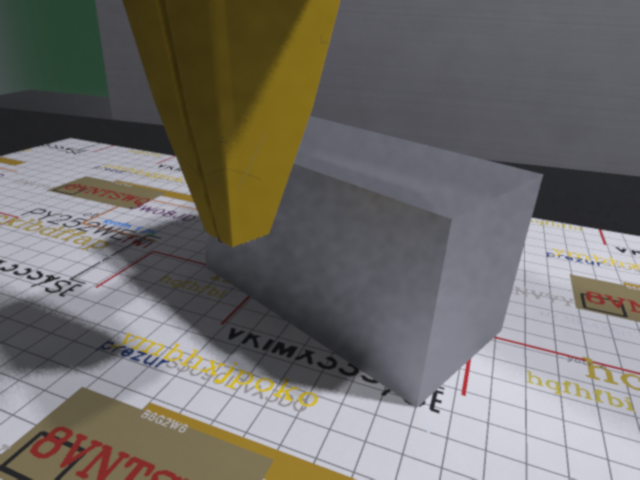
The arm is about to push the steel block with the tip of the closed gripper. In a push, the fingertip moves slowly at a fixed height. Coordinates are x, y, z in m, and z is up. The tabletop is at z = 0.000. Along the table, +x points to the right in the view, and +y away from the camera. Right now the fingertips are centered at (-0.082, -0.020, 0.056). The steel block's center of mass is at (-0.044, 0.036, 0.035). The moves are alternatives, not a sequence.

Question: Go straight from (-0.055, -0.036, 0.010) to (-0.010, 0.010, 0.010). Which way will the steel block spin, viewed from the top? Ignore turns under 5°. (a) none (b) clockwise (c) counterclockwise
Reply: c

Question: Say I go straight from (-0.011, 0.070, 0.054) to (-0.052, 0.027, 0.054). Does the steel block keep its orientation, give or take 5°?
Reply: Yes.

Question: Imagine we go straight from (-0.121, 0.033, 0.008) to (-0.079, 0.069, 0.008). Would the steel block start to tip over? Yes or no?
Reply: No

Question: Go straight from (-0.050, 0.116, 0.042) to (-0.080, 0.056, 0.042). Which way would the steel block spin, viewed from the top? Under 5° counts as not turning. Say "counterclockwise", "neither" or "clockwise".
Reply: counterclockwise

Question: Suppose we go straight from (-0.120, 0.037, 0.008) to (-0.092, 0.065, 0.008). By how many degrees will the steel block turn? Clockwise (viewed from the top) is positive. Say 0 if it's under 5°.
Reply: 24

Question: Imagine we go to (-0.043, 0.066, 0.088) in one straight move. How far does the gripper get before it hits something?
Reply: About 0.030 m

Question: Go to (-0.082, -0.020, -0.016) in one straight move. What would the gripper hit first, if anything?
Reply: The table

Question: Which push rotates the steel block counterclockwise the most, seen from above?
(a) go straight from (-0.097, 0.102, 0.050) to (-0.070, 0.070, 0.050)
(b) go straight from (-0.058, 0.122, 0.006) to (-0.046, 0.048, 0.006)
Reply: (b)

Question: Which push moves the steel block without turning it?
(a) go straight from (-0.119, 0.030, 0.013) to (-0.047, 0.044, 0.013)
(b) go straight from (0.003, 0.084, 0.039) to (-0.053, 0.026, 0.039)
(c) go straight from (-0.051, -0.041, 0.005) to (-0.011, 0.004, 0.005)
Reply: (b)
